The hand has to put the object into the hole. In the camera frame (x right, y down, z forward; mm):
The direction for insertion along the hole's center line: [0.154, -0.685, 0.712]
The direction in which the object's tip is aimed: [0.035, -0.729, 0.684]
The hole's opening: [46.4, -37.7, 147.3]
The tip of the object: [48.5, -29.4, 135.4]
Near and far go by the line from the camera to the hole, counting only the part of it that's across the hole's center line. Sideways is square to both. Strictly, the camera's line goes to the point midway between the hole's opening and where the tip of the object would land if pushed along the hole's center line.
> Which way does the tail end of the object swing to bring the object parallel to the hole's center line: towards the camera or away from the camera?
Towards

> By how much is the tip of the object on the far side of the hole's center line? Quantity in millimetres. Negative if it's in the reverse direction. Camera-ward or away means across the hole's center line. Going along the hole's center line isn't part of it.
-0.5

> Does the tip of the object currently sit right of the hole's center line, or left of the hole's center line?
Right

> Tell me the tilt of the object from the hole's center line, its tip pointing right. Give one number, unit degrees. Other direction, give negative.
-5
